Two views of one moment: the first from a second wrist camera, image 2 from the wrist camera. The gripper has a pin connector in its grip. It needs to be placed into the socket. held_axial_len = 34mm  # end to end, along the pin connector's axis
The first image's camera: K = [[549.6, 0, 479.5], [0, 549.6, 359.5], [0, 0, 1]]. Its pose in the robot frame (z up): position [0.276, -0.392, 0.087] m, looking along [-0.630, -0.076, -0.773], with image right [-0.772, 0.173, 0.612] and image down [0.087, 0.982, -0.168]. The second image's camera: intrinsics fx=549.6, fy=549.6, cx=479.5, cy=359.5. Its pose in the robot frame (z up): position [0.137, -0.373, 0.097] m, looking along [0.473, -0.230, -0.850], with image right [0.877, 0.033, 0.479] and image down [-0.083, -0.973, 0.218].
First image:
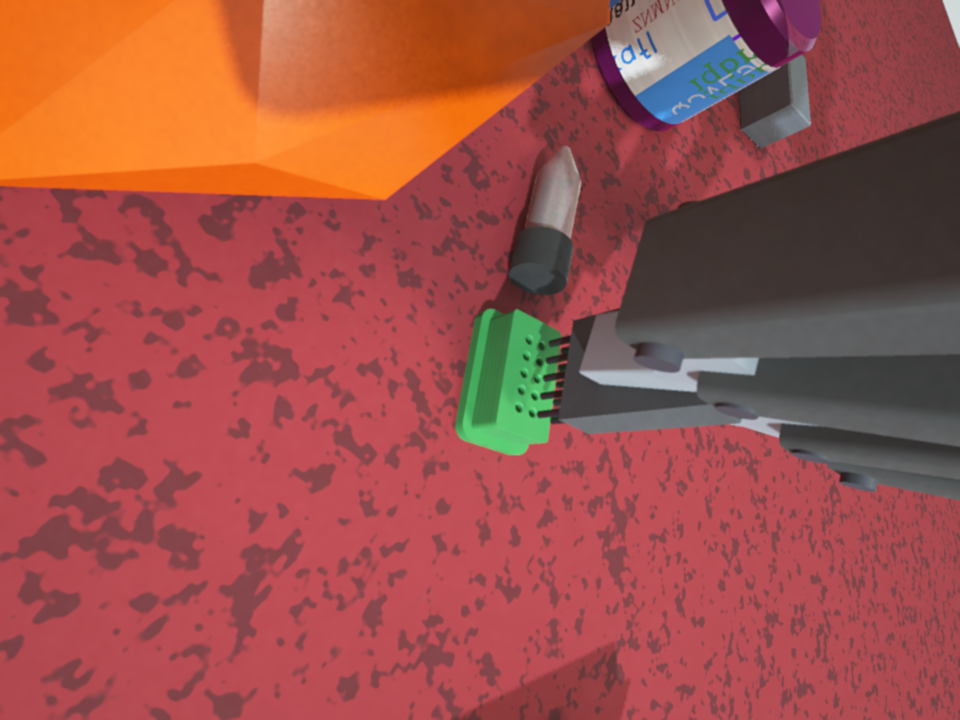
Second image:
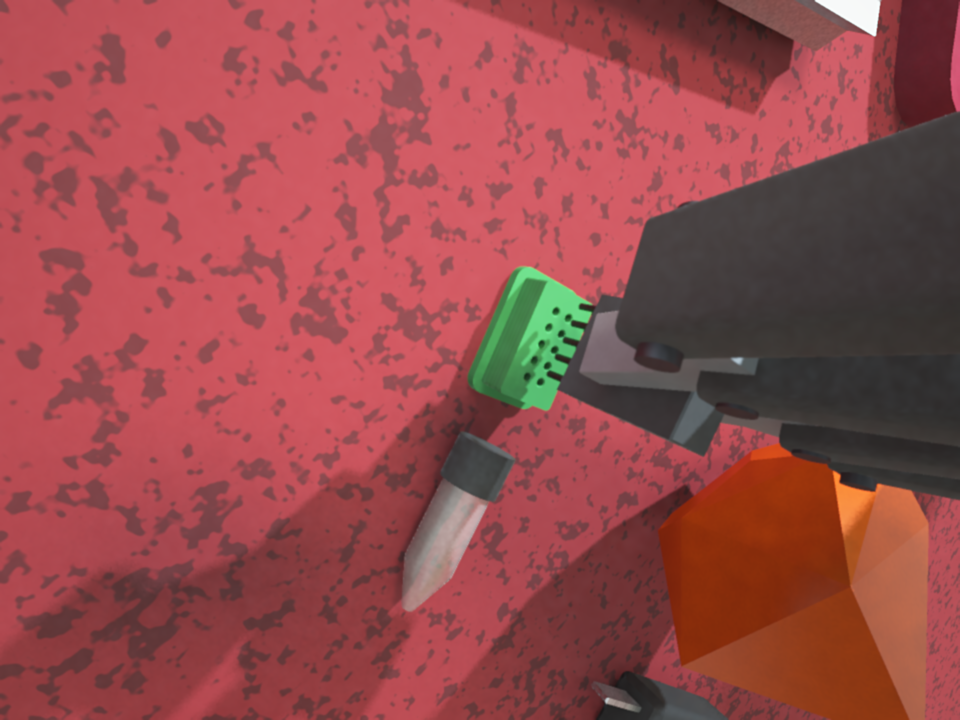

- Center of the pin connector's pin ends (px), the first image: [551, 381]
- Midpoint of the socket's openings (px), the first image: [531, 375]
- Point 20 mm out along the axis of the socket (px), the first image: [613, 358]
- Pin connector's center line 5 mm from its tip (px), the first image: [572, 378]
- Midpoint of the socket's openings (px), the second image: [548, 347]
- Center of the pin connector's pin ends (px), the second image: [571, 343]
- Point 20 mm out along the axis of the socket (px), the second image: [618, 371]
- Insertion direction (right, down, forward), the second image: [-0.48, -0.22, 0.85]
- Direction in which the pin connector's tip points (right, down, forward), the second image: [-0.45, -0.21, 0.87]
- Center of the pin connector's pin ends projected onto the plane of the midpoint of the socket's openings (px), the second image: [552, 337]
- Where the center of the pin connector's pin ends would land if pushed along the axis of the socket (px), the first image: [529, 386]

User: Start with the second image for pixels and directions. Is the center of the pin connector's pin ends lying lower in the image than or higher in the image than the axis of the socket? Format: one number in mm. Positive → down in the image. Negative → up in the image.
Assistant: -2.1

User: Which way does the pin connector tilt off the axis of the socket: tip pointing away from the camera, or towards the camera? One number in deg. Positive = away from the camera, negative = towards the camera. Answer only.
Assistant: 2.4

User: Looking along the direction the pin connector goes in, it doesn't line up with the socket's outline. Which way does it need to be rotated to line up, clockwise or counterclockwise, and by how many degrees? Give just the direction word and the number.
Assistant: counterclockwise 2.2

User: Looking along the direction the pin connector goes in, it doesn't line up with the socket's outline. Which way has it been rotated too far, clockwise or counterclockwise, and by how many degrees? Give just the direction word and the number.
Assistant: clockwise 2.2

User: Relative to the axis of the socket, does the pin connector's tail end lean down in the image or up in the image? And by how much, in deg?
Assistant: Up, 0.1°
